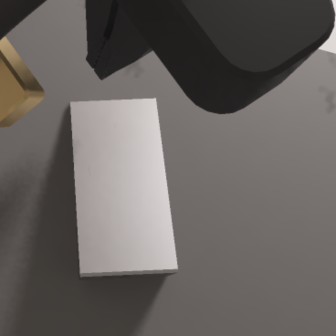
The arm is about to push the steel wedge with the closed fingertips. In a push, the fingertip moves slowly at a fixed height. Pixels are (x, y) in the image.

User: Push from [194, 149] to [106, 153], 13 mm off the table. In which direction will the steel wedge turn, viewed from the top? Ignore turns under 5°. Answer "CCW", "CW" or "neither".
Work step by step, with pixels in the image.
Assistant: In the image, it goes mostly left.
The center of mass is at [121, 211].
The push's line passes above the center of mass.
Pushing left, above the center of mass, turns it counterclockwise.
Answer: CCW
